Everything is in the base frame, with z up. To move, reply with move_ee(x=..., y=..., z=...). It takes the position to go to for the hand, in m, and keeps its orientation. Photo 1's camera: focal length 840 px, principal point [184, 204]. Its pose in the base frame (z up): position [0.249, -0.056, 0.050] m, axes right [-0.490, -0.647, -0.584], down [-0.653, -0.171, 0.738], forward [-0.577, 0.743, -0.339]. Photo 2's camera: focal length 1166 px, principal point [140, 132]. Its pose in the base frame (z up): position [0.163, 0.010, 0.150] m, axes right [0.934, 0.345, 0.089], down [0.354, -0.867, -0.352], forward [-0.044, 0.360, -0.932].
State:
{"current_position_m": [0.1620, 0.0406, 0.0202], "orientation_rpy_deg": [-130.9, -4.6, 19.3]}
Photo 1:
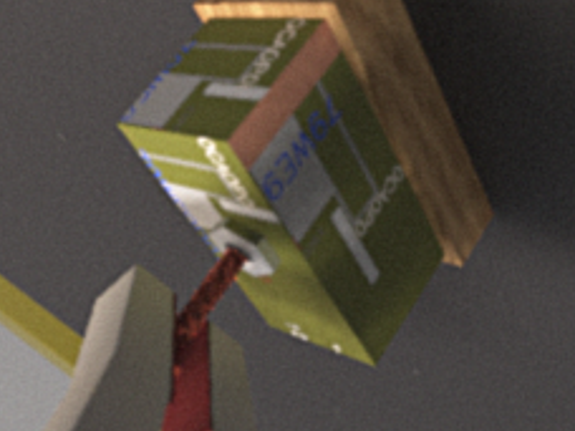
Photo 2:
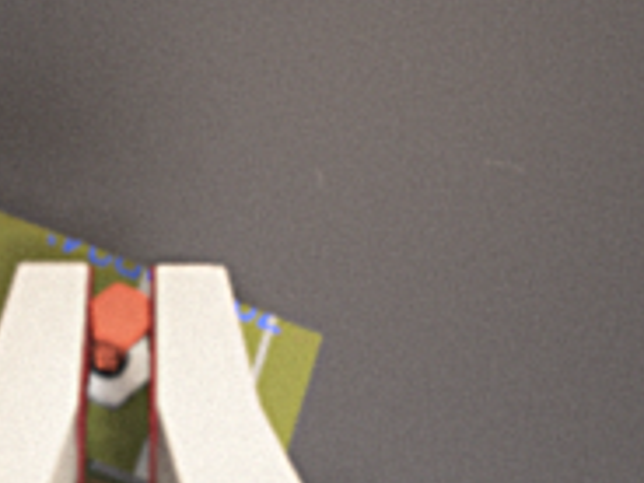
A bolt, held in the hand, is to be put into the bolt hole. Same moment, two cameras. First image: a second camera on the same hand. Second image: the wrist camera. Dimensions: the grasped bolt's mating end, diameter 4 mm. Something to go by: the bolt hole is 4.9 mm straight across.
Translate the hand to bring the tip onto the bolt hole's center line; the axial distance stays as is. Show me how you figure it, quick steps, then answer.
Now at [0.1620, 0.0406, 0.0202]
Move by [0.0001, -0.0003, 0.0000]
x: 0.1620 + 0.0001 = 0.1621
y: 0.0406 - 0.0003 = 0.0403
z: 0.0202 + 0.0000 = 0.0202
Answer: move_ee(x=0.1621, y=0.0403, z=0.0202)
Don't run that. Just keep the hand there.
move_ee(x=0.1620, y=0.0406, z=0.0202)
